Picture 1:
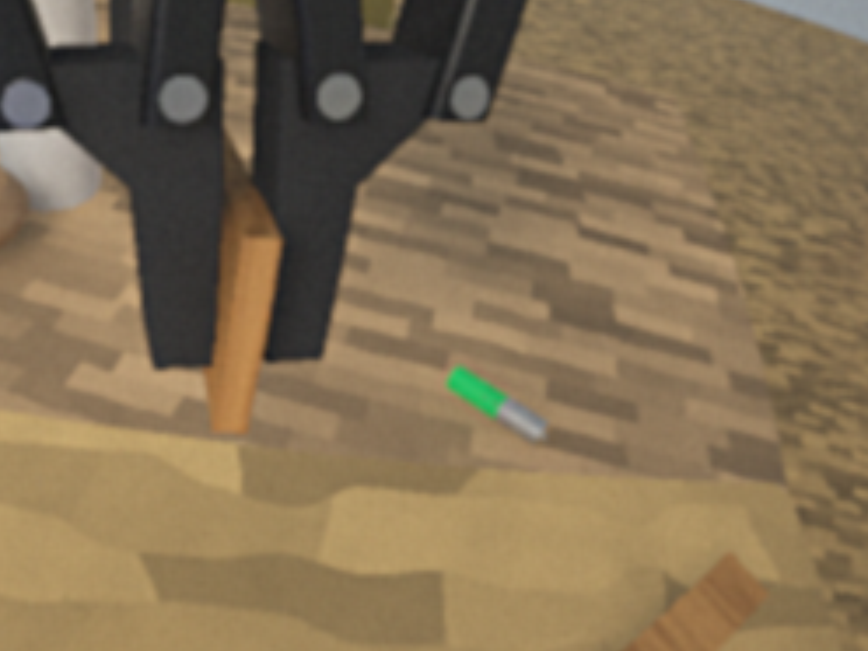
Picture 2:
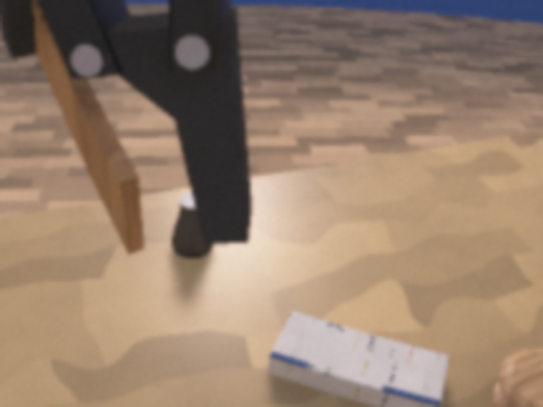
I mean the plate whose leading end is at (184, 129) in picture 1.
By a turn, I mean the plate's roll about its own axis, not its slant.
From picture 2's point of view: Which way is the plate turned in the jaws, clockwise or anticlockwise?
anticlockwise

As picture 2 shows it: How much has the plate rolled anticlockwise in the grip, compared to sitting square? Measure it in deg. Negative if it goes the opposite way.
+5.2
